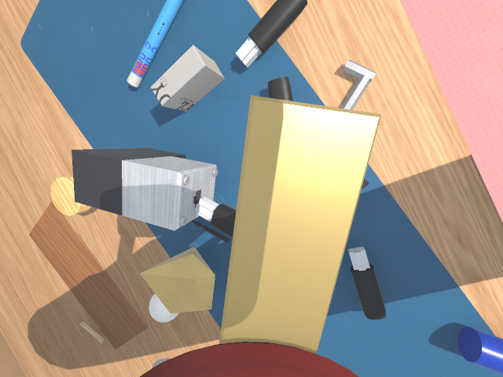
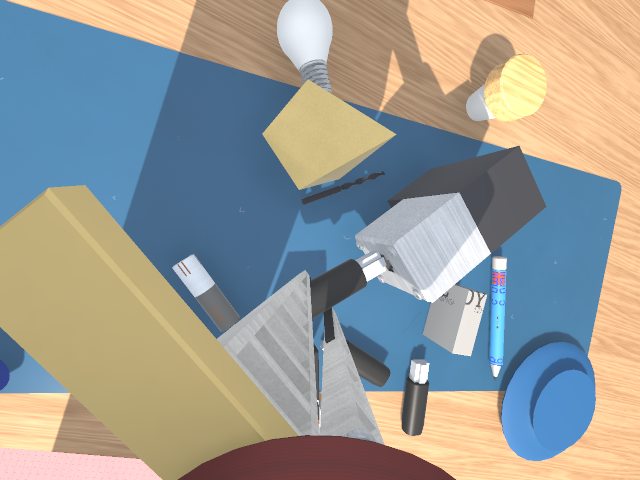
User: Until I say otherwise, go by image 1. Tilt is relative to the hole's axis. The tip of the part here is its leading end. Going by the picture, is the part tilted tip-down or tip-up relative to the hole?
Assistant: tip-up
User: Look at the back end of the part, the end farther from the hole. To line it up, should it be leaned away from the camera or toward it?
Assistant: Away
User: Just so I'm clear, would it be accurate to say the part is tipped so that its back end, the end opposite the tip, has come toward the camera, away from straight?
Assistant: Yes
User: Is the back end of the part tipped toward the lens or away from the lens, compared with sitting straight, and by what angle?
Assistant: Toward the lens, 3°
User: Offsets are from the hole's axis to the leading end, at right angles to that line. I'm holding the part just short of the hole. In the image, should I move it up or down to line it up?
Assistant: up
